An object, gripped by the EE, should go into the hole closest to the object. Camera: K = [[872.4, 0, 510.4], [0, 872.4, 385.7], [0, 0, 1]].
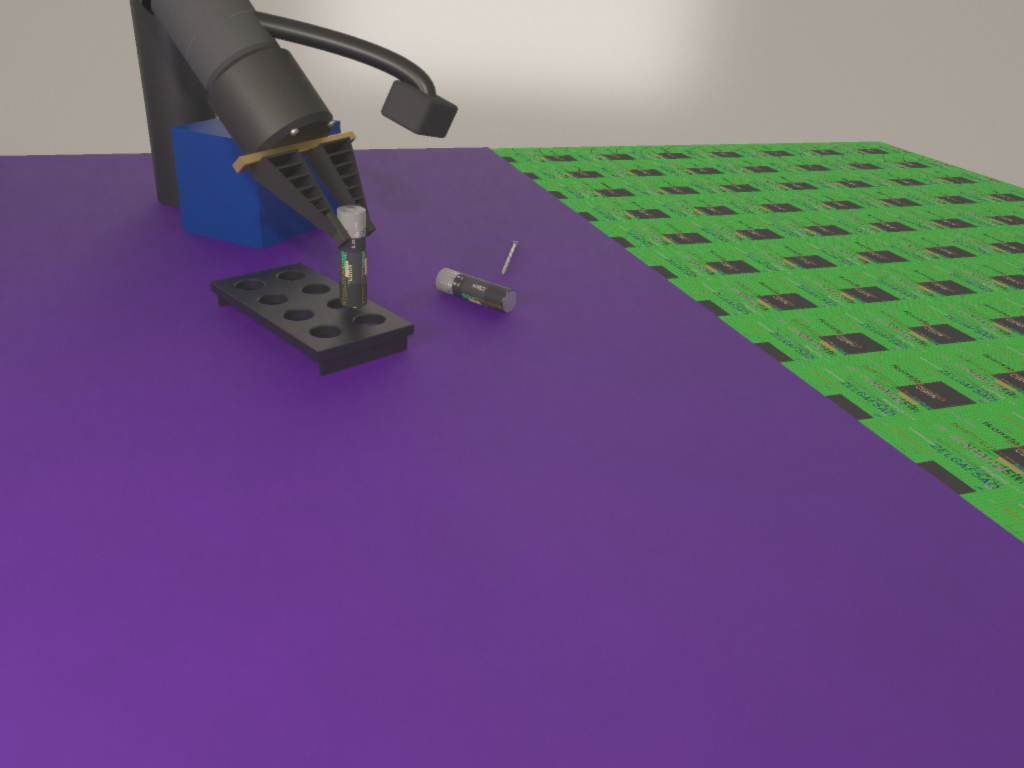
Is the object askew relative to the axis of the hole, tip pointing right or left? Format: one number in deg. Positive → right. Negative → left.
0
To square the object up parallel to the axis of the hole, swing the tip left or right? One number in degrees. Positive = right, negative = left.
0
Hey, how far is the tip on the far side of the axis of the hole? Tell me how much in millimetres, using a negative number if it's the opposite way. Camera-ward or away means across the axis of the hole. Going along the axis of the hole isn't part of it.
-7
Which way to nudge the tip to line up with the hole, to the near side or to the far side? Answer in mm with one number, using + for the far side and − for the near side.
7
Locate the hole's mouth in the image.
(341,303)
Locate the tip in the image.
(353,302)
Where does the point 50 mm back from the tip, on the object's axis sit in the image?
(351,231)
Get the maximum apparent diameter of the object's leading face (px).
27 px
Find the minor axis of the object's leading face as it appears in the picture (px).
10 px
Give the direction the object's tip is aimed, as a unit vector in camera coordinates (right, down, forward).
[-0.06, 0.88, 0.47]
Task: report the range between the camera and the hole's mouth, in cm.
61.2 cm
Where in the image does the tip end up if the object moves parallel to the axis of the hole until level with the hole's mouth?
(353,307)
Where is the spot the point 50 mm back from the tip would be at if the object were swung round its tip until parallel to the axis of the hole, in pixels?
(351,231)
